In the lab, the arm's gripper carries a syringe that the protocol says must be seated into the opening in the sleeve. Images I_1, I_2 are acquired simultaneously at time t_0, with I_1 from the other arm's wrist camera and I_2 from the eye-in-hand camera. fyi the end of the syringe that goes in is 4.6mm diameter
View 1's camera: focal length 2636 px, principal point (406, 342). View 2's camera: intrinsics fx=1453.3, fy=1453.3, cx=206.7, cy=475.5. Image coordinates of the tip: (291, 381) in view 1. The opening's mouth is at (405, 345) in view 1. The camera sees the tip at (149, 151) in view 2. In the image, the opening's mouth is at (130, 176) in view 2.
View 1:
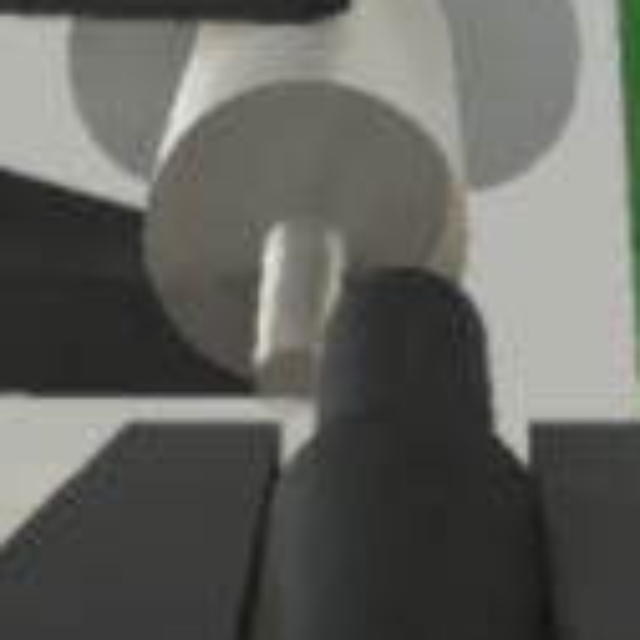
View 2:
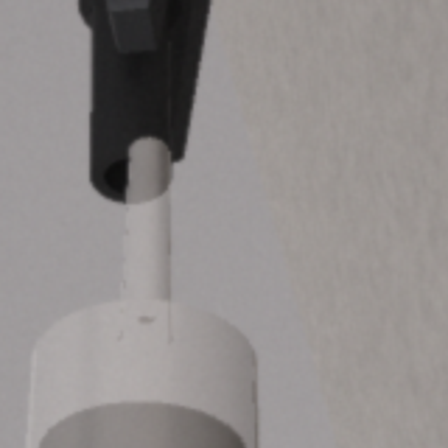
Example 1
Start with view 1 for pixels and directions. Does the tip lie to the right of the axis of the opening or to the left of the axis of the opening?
left
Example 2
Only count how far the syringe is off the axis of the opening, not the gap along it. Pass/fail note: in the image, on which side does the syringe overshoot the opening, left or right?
Left
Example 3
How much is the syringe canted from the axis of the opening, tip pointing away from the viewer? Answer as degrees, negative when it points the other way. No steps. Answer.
1
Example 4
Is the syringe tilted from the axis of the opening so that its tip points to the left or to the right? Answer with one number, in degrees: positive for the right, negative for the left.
0
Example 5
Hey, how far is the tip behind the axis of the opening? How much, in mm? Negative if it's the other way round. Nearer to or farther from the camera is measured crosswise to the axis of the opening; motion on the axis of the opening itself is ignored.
3
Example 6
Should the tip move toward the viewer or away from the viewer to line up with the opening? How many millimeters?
toward, 3 mm
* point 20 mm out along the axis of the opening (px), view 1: (405, 237)
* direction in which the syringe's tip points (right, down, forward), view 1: [0.01, 0.33, -0.94]
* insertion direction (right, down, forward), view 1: [0.00, 0.31, -0.95]
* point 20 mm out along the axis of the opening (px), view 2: (131, 341)
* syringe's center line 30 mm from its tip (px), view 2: (143, 416)
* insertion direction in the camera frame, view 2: [-0.03, -0.87, 0.50]
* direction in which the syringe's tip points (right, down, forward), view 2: [0.00, -0.86, 0.50]
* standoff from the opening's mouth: 2 mm
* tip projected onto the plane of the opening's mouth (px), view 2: (149, 133)
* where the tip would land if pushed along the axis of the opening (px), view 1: (289, 396)
